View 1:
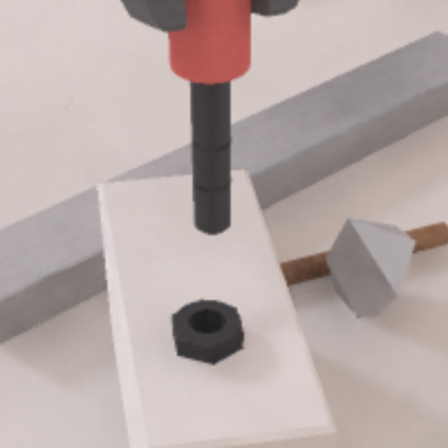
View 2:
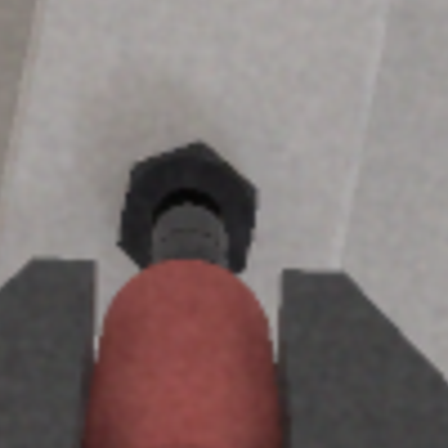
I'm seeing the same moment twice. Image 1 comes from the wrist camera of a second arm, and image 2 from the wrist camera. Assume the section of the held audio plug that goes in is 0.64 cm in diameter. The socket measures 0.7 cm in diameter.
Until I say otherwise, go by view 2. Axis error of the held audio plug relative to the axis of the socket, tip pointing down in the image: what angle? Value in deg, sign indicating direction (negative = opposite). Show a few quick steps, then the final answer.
Tip at x=189, y=239
30 mm back along its center line: x=185, y=346
If it were straight, that would be at x=185, y=346
The difference has a component of 0.0 px up in the image
At about 14.14 px/mm, that's 0.0 / 14.14 = 0.0 mm
Its rear end leans asin(0.0 / 30) = 0° that way
Answer: 0

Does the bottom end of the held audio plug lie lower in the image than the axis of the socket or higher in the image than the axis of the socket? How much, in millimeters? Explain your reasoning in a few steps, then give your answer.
Tip at x=189, y=239, socket at x=187, y=223
Gap along the axis ≈ 24.7 mm
Pushed straight in, it lands at x=191, y=175
Its miss has a component of 48.9 px up in the image
Scale that way ≈ 10.34 px/mm
Offset = 48.9 / 10.34 = 4.7 mm
Answer: Higher, 4.7 mm

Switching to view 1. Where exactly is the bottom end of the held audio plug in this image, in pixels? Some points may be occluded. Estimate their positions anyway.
x=212, y=227

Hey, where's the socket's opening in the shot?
x=207, y=321

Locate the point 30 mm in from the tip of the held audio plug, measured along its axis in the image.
x=210, y=63

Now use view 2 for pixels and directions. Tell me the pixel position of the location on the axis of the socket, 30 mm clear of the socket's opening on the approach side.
x=184, y=312

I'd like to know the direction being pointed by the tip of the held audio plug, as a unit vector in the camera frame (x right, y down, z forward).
[0.05, 0.01, 1.00]

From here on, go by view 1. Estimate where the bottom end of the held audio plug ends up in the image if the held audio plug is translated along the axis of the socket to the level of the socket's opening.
x=214, y=337

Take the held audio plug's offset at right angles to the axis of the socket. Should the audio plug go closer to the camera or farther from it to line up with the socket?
Farther
